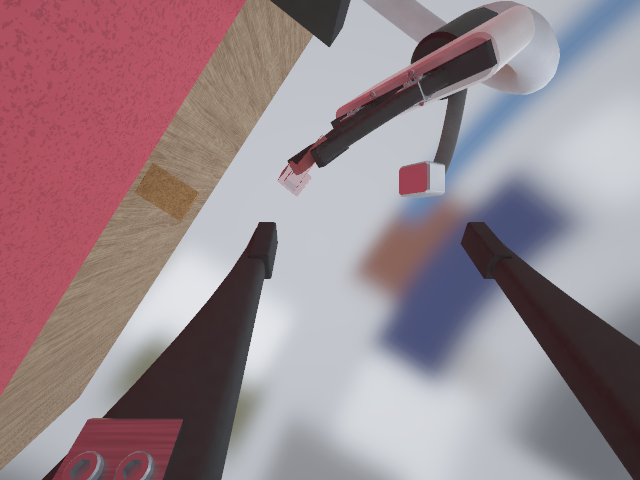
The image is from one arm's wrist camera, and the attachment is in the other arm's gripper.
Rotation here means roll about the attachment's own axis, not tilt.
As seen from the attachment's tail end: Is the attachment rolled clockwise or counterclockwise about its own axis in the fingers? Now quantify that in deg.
clockwise, 20°
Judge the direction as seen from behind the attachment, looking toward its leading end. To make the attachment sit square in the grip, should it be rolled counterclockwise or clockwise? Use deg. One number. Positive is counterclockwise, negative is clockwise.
+20
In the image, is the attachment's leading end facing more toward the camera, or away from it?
toward
